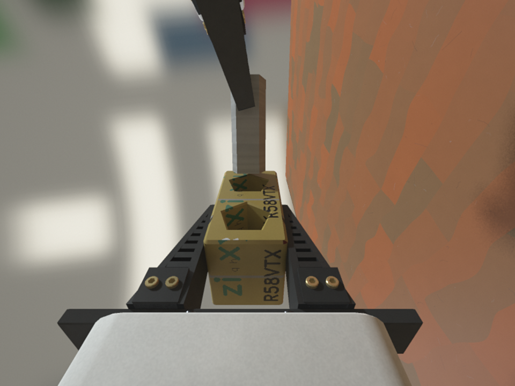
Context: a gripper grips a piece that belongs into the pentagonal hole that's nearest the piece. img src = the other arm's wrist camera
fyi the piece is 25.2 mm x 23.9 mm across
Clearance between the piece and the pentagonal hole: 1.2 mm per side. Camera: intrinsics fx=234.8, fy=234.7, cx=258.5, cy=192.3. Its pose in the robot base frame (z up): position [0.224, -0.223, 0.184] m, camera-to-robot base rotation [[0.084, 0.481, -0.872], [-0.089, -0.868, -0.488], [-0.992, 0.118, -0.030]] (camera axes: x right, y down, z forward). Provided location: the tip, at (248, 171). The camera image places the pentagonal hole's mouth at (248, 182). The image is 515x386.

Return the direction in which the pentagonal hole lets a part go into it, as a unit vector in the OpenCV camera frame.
[0.00, 0.88, 0.48]
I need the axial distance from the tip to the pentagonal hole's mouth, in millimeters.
5.2 mm
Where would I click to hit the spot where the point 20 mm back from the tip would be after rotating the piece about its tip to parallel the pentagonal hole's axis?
(248, 145)
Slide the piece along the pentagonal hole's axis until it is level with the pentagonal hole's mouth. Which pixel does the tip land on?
(248, 177)
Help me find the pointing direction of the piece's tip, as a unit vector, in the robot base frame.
[0.28, -0.95, 0.11]
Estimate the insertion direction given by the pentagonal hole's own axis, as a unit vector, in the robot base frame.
[0.00, -1.00, 0.09]
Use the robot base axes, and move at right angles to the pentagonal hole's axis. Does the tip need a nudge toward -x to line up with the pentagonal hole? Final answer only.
No
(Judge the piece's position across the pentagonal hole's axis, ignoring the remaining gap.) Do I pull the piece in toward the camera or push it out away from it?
Pull it in toward the camera, 8.2 mm.
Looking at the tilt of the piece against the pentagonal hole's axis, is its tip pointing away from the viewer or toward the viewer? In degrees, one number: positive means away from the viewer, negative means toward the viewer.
-16
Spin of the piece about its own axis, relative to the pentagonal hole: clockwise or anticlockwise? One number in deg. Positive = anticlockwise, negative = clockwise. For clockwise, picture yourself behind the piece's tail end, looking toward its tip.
0
